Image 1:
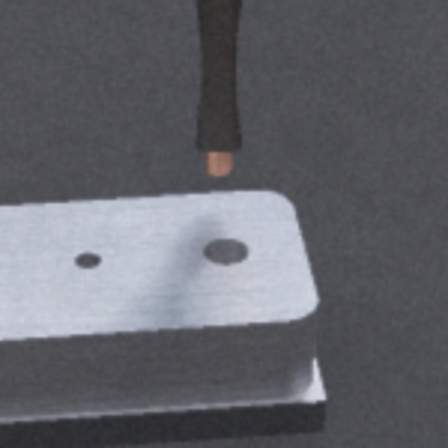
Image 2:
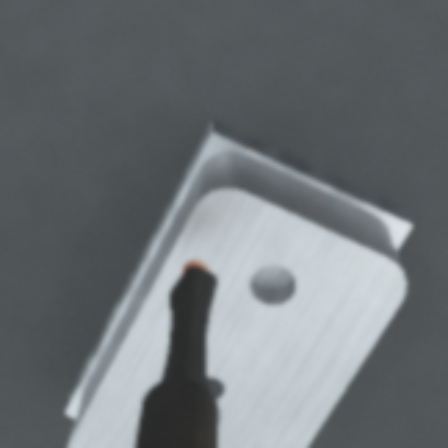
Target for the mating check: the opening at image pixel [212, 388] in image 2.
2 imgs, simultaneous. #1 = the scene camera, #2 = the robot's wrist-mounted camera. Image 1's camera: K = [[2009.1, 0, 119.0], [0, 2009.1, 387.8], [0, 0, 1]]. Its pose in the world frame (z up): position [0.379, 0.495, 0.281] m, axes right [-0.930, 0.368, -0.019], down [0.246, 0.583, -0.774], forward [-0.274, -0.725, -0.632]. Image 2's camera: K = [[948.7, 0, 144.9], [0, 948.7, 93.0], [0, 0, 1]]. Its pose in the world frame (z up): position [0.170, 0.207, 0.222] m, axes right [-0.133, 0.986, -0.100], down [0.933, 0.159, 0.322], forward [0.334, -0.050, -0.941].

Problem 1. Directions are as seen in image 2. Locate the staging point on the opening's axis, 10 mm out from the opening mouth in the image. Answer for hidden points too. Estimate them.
[210, 423]
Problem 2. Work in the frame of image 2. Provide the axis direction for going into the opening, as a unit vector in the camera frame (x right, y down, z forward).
[0.10, -0.32, 0.94]
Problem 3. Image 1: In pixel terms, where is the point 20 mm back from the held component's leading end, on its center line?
[218, 73]
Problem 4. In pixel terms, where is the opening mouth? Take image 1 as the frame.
[87, 260]
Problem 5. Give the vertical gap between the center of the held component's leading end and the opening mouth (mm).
7.8
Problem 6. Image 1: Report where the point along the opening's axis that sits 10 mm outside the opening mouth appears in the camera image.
[86, 214]
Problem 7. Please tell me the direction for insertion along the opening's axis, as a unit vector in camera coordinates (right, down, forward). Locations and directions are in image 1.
[0.02, 0.77, 0.63]
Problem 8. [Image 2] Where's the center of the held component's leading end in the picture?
[195, 270]
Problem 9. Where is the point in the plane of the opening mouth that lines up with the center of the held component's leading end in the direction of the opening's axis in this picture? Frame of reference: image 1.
[218, 204]
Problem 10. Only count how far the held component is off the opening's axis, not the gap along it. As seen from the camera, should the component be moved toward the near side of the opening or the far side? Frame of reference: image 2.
far
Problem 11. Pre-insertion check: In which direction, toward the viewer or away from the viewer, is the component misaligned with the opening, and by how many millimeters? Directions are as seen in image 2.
Toward the viewer, 29.1 mm
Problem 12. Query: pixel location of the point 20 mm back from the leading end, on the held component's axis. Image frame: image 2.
[188, 337]
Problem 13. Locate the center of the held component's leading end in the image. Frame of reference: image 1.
[218, 169]
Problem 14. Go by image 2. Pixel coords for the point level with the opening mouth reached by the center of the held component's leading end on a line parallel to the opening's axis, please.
[197, 248]
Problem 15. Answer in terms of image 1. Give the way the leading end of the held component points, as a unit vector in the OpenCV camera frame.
[0.03, 0.77, 0.63]
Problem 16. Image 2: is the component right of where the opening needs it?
no
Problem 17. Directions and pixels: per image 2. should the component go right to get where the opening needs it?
yes
